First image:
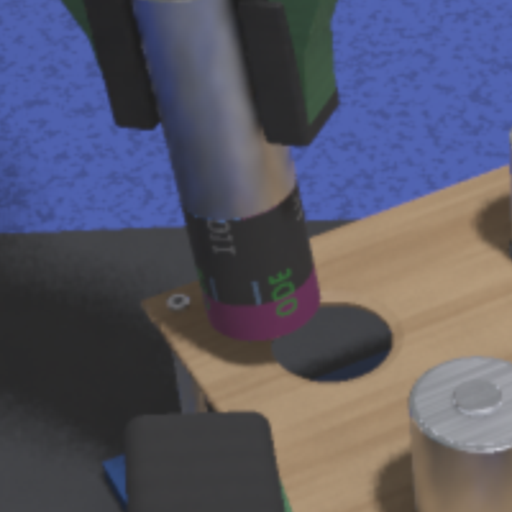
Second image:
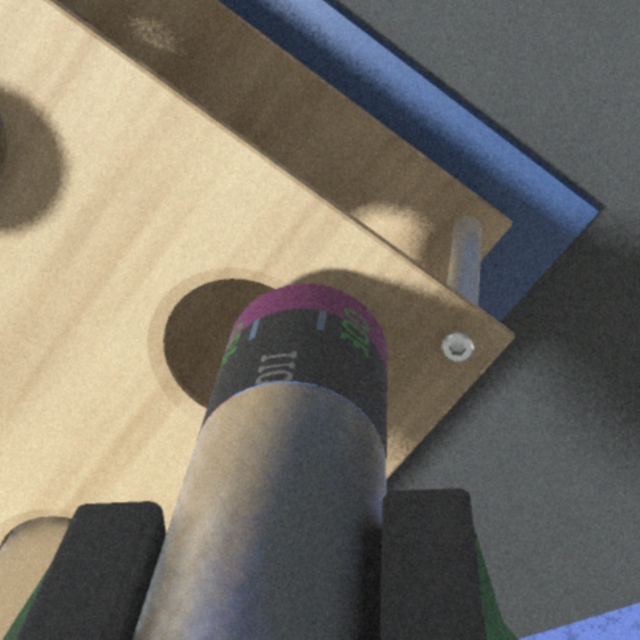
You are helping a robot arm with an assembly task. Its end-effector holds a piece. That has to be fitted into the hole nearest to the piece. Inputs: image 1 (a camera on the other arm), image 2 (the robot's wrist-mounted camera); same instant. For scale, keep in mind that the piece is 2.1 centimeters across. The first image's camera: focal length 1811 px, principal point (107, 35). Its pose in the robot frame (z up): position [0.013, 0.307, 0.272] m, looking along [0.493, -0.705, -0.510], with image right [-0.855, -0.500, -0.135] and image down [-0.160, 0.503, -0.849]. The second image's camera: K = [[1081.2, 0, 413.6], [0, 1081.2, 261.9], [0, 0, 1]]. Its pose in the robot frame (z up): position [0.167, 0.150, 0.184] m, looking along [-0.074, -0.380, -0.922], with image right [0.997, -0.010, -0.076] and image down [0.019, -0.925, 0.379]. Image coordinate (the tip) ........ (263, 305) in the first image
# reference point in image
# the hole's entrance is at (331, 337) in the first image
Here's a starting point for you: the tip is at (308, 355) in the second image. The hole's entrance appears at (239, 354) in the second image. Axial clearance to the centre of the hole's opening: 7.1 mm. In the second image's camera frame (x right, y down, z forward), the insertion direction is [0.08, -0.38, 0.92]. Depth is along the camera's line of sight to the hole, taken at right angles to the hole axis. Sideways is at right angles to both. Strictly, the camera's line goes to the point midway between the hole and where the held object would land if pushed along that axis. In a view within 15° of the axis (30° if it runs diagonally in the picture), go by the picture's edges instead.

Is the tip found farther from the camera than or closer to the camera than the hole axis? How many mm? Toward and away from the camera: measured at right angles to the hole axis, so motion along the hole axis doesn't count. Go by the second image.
closer, 8.0 mm
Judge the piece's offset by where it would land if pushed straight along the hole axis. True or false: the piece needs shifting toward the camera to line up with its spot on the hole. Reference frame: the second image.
False
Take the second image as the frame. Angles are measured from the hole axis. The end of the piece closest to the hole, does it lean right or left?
It leans left.
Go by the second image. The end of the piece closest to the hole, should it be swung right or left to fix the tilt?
It should be swung right.
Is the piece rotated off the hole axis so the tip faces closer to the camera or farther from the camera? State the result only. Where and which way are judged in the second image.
farther
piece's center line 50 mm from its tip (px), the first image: (212, 72)
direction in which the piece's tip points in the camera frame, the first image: [0.22, 0.86, 0.47]
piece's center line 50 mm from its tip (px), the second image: (266, 611)
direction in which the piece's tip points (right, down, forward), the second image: [-0.02, -0.38, 0.93]
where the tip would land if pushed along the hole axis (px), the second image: (317, 331)
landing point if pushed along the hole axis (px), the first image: (267, 335)
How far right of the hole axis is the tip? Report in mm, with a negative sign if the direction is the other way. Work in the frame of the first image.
-11.6
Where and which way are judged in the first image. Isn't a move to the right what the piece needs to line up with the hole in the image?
Yes
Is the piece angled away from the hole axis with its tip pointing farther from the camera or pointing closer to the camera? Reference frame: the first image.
closer
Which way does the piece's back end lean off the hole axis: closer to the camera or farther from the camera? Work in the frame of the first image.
farther
